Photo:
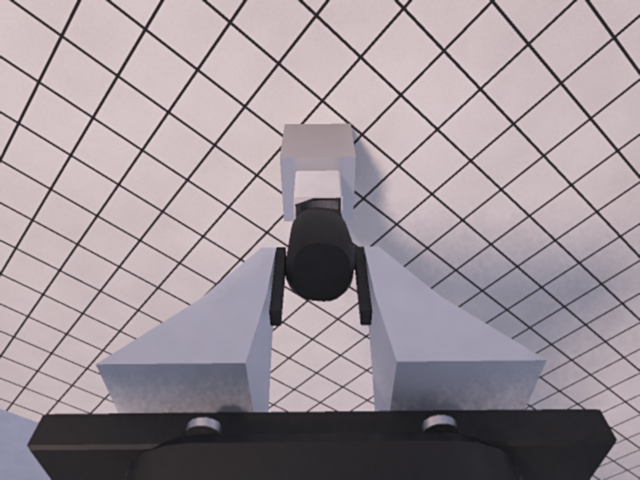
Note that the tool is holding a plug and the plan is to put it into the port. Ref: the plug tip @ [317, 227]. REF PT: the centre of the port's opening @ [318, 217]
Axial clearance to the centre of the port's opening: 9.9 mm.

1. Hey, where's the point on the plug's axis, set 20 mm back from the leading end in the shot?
[318, 243]
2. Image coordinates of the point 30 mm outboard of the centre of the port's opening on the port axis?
[318, 275]
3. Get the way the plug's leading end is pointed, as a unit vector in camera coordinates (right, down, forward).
[-0.02, -0.26, 0.97]
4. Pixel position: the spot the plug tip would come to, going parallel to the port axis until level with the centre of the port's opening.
[317, 210]
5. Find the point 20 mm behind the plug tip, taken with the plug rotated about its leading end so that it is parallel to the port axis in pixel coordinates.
[317, 267]
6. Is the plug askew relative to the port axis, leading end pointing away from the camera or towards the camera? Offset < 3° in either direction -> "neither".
away
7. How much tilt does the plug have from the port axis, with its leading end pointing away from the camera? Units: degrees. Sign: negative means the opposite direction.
22
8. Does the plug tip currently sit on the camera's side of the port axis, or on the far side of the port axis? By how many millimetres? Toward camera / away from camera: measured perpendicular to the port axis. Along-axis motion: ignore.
3 mm to the camera's side
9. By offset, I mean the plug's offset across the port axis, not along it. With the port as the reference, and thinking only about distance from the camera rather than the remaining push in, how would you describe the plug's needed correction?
Further from the camera
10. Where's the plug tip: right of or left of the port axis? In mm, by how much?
0 mm
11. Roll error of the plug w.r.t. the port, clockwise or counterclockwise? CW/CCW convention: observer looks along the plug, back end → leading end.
clockwise
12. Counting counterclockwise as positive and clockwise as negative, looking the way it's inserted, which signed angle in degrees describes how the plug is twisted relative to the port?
-7°
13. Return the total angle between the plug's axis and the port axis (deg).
22
